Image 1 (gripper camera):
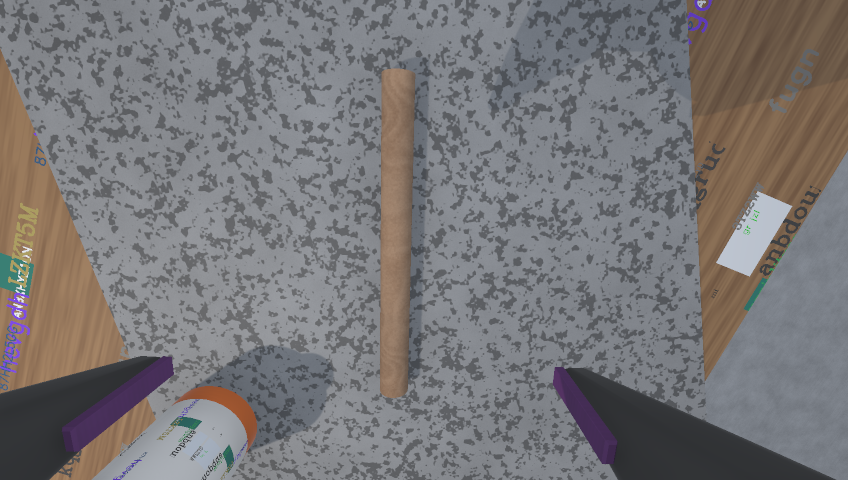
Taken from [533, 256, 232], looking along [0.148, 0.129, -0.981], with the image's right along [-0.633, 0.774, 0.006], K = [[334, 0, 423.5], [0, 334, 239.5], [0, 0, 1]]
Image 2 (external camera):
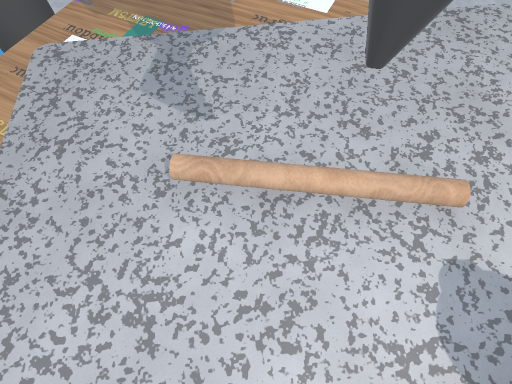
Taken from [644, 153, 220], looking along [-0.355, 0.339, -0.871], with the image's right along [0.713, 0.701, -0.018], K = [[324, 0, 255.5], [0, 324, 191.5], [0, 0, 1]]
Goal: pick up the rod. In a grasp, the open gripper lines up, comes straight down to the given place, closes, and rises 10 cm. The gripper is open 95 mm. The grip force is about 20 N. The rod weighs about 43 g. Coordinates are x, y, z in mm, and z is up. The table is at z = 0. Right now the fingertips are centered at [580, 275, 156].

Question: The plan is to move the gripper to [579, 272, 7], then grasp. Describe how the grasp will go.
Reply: It's held firmly, and lifts cleanly.

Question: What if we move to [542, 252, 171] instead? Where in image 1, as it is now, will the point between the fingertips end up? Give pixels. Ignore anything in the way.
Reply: [372, 198]

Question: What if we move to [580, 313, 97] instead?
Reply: [456, 342]

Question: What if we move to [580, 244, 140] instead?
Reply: [287, 275]

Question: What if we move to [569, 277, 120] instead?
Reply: [404, 292]

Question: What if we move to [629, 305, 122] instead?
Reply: [363, 454]

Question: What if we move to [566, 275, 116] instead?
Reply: [406, 279]

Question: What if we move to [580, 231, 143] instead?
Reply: [241, 249]
